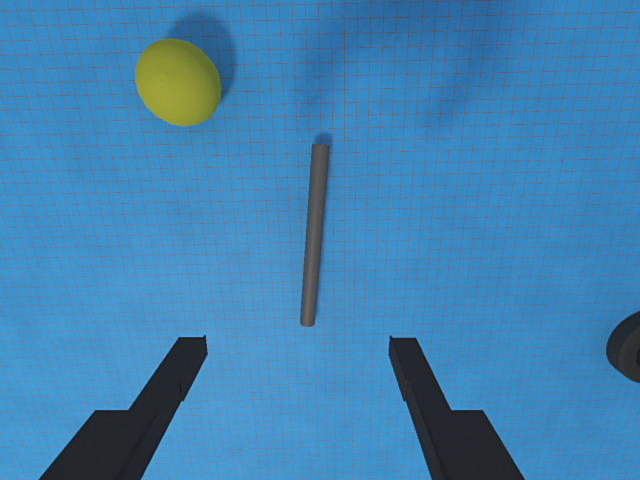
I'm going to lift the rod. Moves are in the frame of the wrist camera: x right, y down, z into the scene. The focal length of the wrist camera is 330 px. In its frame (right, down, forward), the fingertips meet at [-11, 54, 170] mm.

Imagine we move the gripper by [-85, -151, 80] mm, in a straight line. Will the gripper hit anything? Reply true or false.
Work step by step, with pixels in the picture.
Path of the gripper's tip: [298, 344] to [193, 113]
Height above the table: 184 mm to 62 mm
Nothing is in the way.
Answer: false

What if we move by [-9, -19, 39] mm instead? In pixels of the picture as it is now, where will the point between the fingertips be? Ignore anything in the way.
[288, 294]

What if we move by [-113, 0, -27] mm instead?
[34, 364]

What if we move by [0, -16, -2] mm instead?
[297, 315]

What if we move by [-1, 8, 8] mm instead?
[297, 355]
